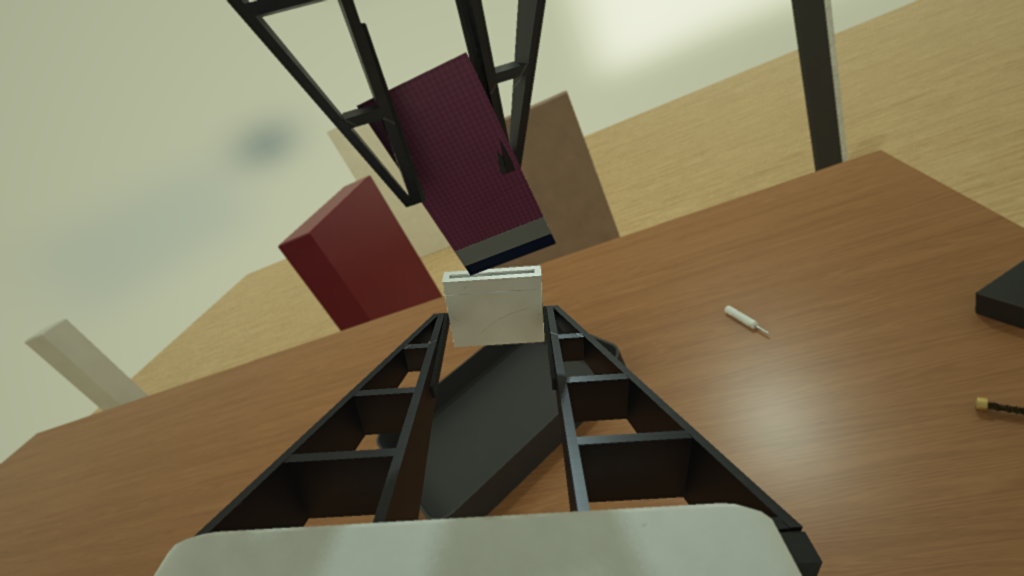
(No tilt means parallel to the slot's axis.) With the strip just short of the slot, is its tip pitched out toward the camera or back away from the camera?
Back away from the camera
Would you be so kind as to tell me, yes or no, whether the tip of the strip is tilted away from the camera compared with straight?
Yes
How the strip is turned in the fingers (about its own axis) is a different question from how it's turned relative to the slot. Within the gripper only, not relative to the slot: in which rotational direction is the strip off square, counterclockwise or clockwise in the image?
Clockwise
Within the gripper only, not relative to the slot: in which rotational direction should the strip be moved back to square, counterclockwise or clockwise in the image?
Counterclockwise
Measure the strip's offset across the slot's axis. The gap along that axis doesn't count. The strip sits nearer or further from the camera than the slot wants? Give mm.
Nearer, 15.8 mm.
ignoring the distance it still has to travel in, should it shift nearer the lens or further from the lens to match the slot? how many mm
further from the lens, 15.8 mm
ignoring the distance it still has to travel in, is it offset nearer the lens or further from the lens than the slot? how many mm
nearer the lens, 15.8 mm
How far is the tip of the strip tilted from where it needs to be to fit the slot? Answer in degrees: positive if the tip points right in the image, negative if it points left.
+20°
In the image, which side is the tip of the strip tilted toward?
Right
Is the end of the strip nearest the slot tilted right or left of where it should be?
right
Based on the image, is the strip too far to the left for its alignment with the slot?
No
